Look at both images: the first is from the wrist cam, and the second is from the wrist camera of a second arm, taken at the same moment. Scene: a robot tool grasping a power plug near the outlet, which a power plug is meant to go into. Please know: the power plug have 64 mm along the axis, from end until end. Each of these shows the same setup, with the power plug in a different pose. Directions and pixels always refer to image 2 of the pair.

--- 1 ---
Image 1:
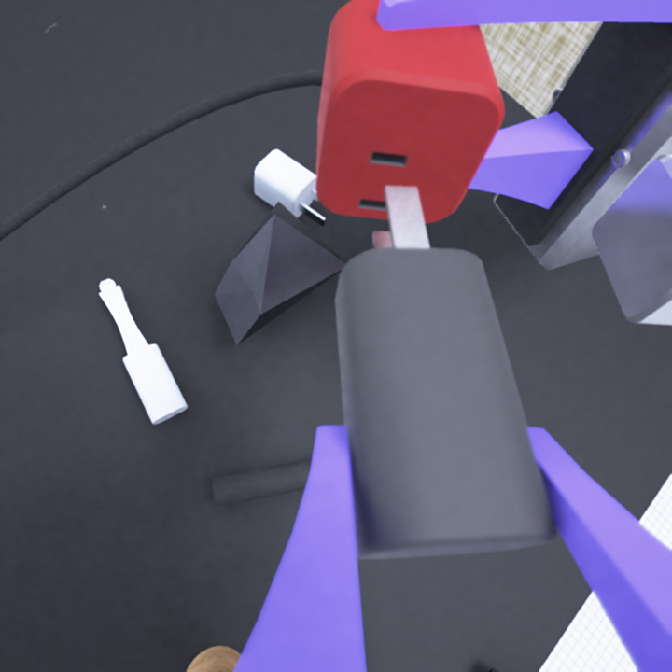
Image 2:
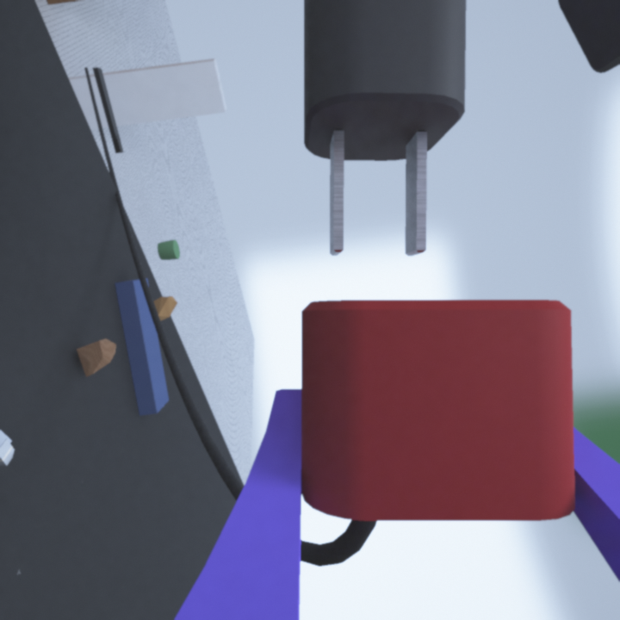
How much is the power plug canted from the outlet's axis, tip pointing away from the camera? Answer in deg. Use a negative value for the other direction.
3
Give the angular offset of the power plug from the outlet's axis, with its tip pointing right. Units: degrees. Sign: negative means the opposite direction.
-1
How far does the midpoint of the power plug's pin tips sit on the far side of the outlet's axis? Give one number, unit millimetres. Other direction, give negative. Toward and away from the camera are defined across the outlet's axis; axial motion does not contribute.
-2.0
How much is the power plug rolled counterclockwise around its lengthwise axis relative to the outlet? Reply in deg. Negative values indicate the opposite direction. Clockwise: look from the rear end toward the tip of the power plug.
2
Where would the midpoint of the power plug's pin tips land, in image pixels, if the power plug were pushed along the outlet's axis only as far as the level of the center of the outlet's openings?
(376, 304)
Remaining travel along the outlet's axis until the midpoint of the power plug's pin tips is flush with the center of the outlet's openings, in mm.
8.0 mm

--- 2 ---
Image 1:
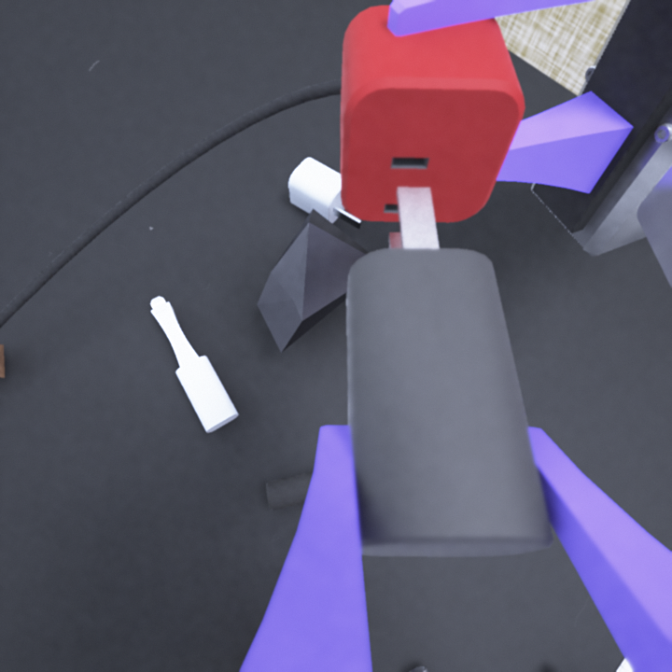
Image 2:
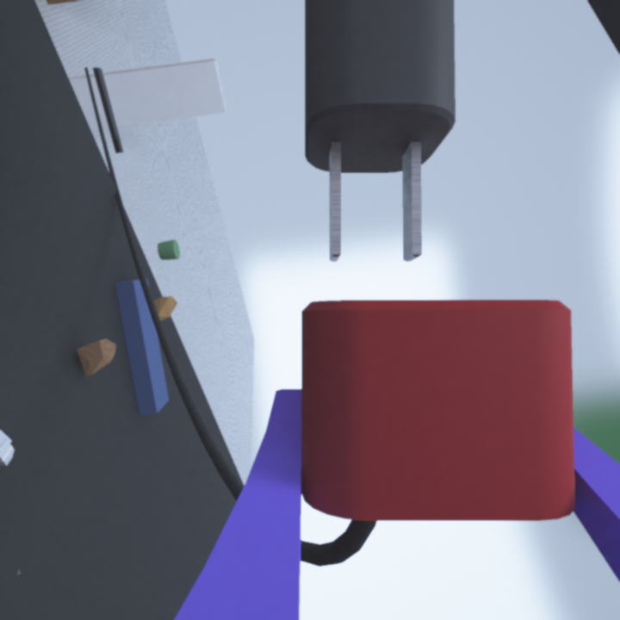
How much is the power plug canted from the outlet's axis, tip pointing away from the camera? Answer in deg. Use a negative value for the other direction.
0
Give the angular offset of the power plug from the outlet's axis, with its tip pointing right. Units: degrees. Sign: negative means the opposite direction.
0
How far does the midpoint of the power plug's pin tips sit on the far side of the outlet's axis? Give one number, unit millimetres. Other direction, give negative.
0.0
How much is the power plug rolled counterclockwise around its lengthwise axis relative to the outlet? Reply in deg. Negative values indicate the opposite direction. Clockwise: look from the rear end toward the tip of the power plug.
0
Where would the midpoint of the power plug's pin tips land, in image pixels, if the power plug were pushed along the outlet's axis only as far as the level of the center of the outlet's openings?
(373, 304)
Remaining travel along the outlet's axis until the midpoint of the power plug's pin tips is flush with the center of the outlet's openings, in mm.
7.5 mm

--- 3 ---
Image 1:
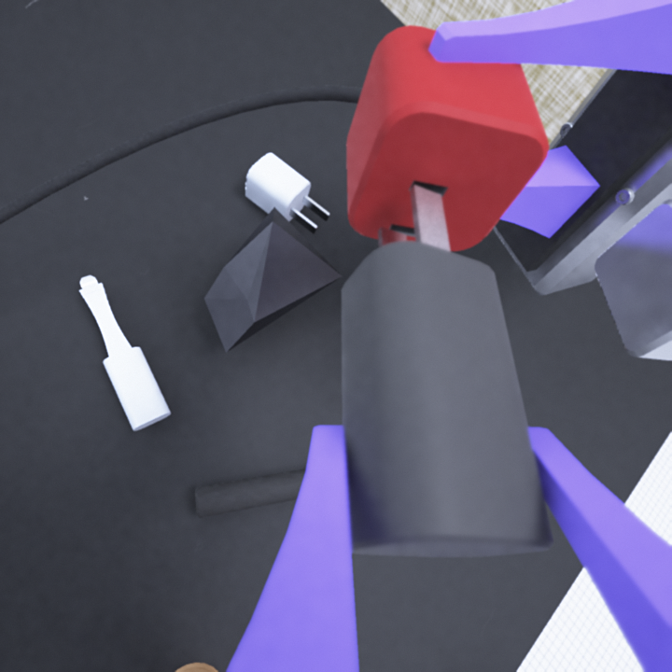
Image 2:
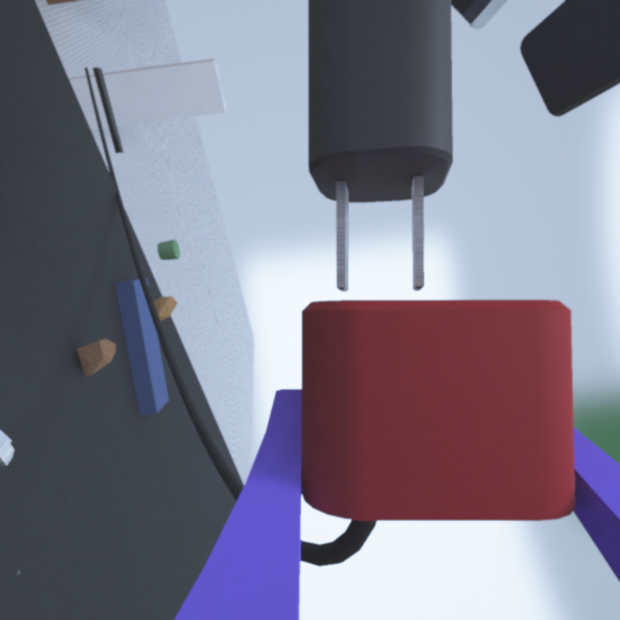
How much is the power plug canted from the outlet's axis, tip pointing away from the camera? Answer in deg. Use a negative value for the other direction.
0
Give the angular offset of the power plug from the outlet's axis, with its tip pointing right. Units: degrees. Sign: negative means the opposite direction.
0
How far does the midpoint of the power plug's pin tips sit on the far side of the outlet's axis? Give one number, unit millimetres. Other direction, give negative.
3.0
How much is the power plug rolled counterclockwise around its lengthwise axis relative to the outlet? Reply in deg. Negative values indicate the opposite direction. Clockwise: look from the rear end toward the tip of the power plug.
-11
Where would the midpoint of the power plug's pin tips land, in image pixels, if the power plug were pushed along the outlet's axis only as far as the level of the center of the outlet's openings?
(380, 305)
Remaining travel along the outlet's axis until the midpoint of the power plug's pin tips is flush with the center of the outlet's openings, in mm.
2.6 mm

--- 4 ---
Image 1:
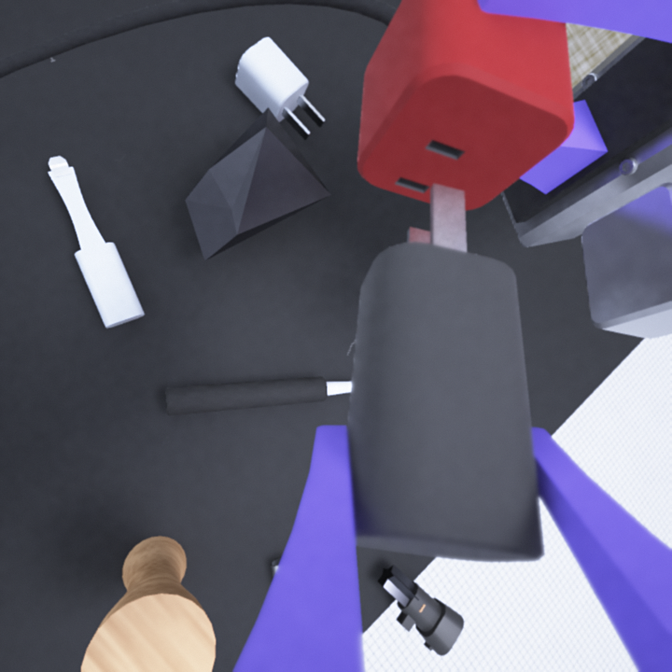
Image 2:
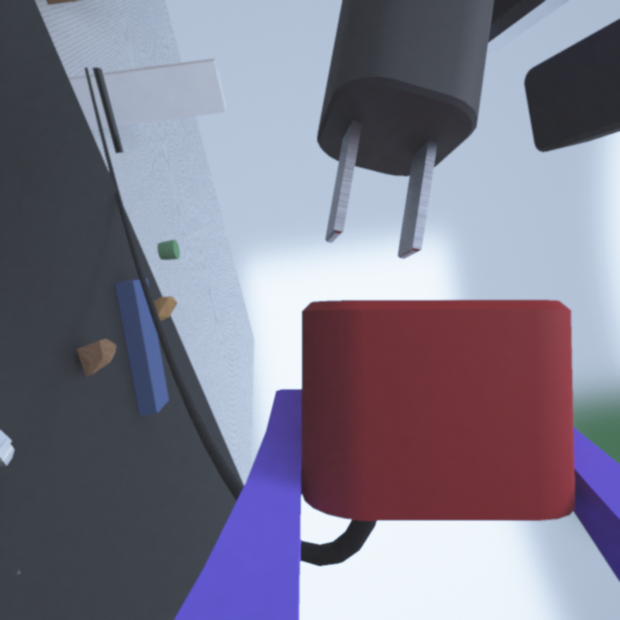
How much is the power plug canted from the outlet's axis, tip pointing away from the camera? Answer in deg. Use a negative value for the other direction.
-7
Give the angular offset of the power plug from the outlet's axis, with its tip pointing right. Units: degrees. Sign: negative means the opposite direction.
-9
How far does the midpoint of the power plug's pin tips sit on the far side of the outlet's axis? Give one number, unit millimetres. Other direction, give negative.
-2.2
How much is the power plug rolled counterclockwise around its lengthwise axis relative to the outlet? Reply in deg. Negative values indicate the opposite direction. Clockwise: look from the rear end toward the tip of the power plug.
9
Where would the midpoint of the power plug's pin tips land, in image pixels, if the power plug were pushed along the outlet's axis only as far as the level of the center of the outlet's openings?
(371, 304)
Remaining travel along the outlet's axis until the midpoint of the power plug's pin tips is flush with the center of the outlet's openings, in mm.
9.2 mm

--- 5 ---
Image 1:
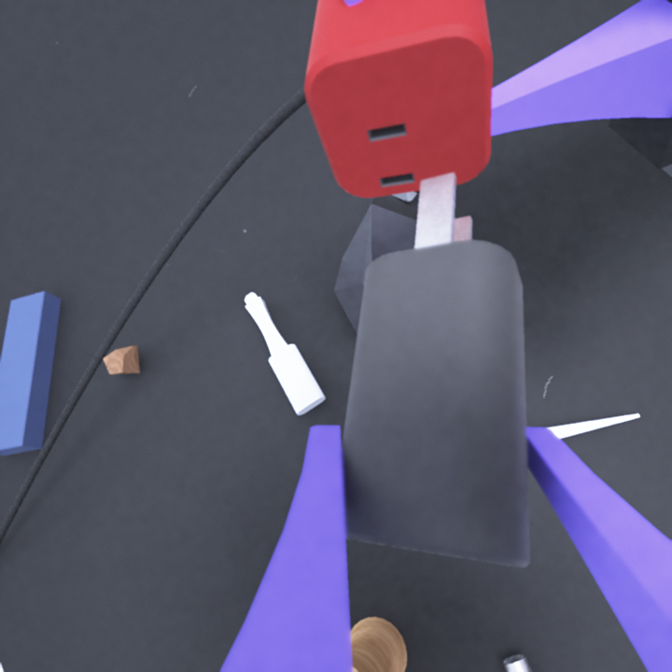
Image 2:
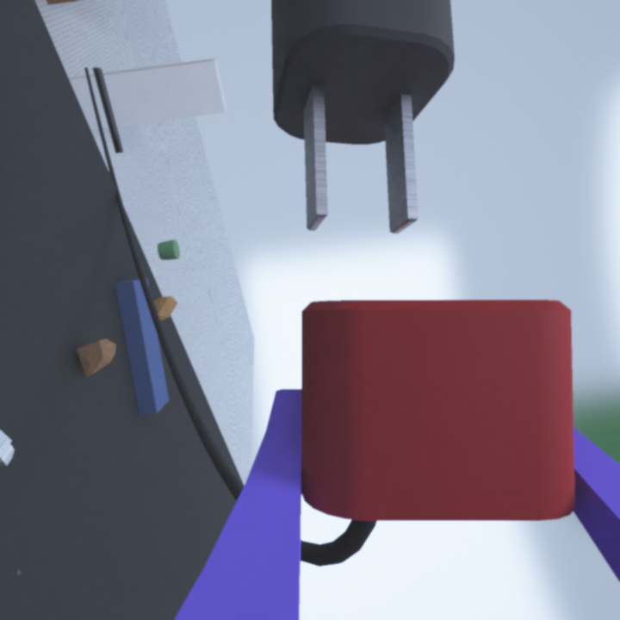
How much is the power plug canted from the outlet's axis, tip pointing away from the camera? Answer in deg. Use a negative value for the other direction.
-5
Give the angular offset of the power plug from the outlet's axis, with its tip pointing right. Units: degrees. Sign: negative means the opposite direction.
2
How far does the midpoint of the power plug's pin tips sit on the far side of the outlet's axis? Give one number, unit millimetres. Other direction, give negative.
-11.0
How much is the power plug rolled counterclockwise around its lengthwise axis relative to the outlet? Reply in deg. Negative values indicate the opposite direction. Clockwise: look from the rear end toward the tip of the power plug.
12
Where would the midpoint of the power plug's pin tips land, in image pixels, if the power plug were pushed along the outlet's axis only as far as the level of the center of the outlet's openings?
(361, 302)
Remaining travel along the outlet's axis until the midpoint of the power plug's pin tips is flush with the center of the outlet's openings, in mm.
10.6 mm

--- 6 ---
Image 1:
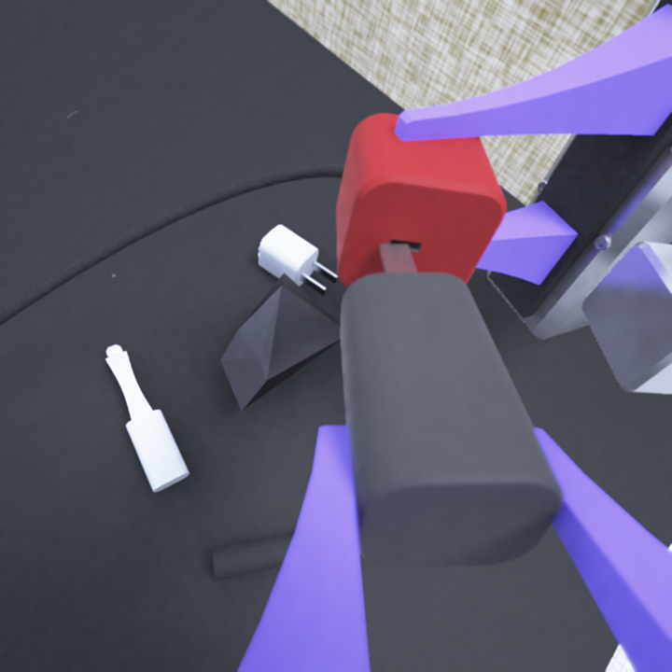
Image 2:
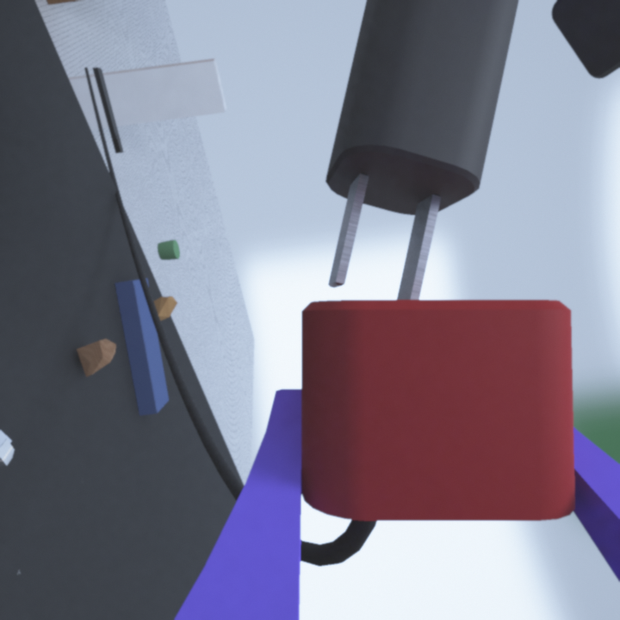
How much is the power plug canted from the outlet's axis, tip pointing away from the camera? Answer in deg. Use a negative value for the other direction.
-3
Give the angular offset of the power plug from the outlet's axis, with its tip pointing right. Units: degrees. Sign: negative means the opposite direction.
-12
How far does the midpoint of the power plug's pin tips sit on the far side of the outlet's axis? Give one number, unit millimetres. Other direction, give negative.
1.7
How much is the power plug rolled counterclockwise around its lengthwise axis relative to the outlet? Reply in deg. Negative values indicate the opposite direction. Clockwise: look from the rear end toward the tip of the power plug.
9
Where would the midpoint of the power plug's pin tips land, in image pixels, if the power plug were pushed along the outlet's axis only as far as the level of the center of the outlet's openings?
(371, 305)
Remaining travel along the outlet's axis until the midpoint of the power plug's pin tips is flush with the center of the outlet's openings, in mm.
1.7 mm
